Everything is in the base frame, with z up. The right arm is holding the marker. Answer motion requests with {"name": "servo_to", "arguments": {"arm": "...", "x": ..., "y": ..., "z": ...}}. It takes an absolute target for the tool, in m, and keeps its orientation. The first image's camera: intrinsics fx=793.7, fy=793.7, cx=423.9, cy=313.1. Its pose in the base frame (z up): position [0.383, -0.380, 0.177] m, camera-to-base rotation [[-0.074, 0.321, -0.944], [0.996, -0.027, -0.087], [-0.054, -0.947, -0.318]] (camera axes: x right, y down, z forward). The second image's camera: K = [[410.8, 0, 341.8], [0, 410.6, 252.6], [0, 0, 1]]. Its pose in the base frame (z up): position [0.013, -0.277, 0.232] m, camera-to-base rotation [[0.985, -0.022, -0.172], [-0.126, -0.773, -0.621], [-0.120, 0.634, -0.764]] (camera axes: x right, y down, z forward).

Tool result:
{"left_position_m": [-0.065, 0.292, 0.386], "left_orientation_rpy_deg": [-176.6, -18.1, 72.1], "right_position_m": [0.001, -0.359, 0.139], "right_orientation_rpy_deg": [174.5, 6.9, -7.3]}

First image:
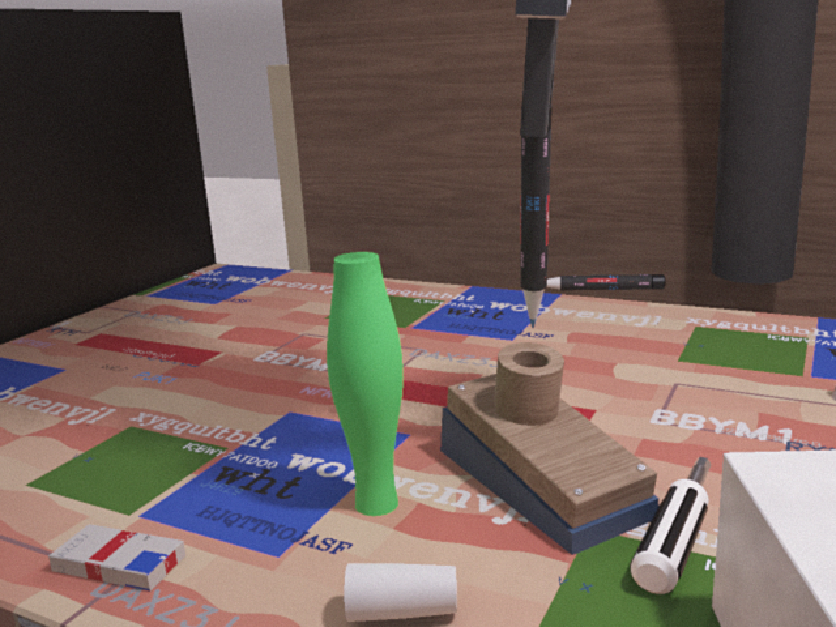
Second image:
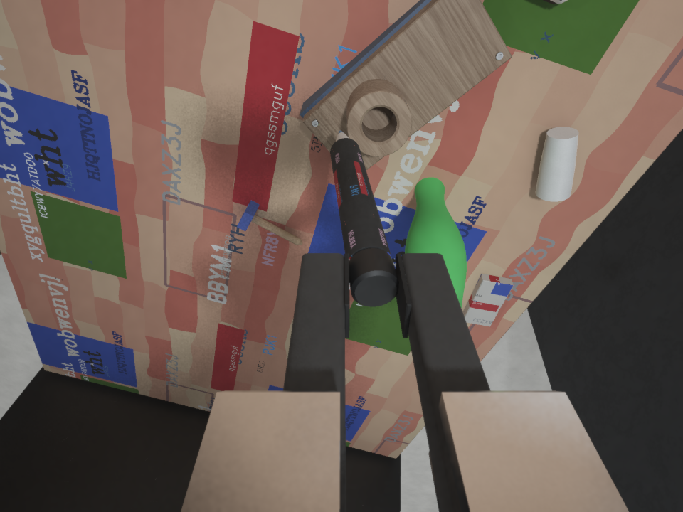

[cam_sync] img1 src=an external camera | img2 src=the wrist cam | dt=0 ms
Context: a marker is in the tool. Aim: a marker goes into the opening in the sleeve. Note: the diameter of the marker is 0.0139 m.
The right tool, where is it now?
[0.001, -0.359, 0.139]
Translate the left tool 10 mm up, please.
{"name": "servo_to", "arguments": {"arm": "left", "x": -0.065, "y": 0.292, "z": 0.396}}
